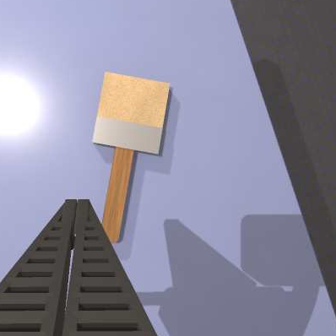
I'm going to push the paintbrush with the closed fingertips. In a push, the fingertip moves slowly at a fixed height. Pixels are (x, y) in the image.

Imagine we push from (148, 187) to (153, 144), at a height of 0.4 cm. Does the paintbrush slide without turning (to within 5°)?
No
